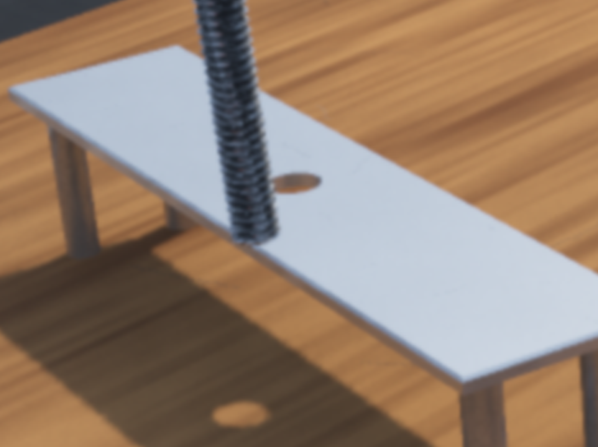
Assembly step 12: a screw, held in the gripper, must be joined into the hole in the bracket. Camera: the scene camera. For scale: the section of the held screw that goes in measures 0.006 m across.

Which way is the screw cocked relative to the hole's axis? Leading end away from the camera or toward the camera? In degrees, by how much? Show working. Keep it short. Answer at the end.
If it were straight, the screw would be seen about 68° from end-on
It's seen about 65° from end-on
Its upper end leans 68 - 65 = 3° toward the camera, so its leading end points away from the camera
Answer: Away, 3°
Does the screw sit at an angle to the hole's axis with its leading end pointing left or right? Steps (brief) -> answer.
Leading end at [256, 235]
20 mm back along its center line: [231, 76]
If it were straight, that would be at [236, 72]
The difference has a component of 5.9 px left
At about 8.95 px/mm, that's 5.9 / 8.95 = 0.7 mm
Its upper end leans asin(0.7 / 20) = 2° that way, so its leading end points right
Answer: Right
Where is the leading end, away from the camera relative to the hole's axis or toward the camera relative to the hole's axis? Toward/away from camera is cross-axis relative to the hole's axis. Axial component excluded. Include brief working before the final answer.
Leading end at [256, 235], hole at [293, 183]
Gap along the axis ≈ 5.8 mm
Pushed straight in, it lands at [261, 280]
Its miss has a component of 93.4 px toward the camera
Scale that way ≈ 3.11 px/mm
Offset = 93.4 / 3.11 = 30.0 mm
Answer: Toward
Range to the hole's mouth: 33.1 cm
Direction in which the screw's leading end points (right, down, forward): [0.07, 0.87, 0.49]
